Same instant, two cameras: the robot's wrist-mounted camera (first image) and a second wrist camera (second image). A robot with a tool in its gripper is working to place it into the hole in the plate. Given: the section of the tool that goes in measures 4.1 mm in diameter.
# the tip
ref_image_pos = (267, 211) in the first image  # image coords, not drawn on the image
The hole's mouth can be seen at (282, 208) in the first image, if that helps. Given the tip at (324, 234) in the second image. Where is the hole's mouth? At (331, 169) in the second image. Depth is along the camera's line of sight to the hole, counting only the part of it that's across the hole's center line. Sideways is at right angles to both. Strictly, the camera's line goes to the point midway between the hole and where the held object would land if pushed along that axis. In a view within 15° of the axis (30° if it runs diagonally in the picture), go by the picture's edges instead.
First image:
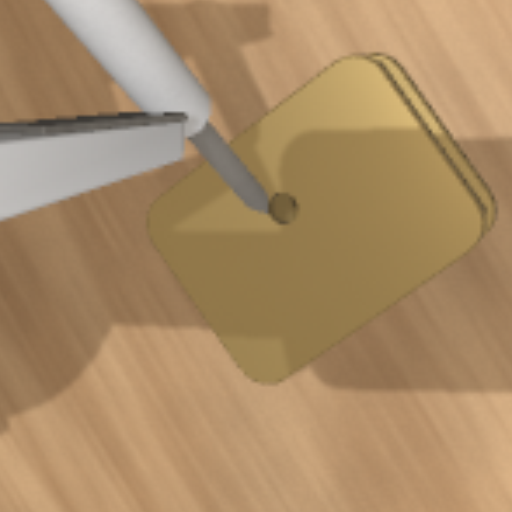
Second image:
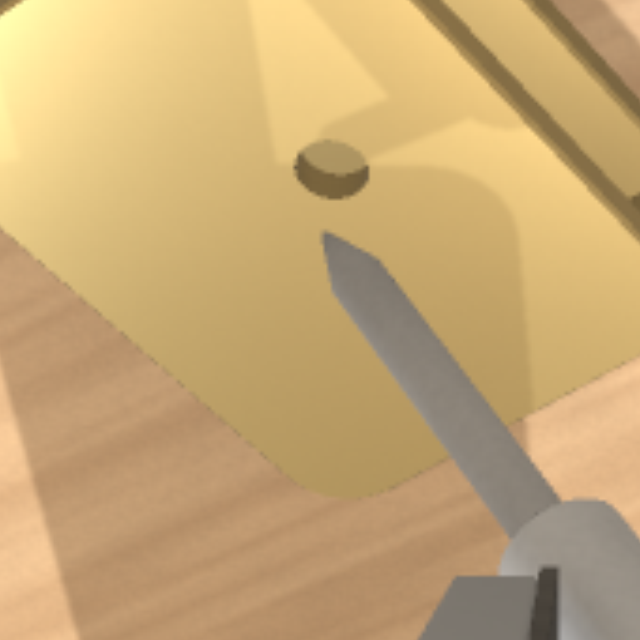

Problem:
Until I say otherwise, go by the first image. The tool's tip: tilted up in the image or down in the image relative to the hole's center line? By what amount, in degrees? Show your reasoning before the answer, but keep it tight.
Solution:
Tip at (267, 211)
50 mm back along its center line: (152, 74)
If it were straight, that would be at (152, 263)
The difference has a component of 174.1 px up in the image
At about 7.47 px/mm, that's 174.1 / 7.47 = 23.3 mm
Its tail end leans asin(23.3 / 50) = 28° that way, so its tip points down in the image
So: 28° down
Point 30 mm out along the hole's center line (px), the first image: (225, 234)
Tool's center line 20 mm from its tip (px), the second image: (438, 387)
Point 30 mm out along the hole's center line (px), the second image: (278, 444)
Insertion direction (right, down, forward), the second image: [0.00, -0.65, 0.76]
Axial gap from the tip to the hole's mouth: 8.0 mm
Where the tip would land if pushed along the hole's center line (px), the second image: (337, 167)
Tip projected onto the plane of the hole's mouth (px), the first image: (281, 205)
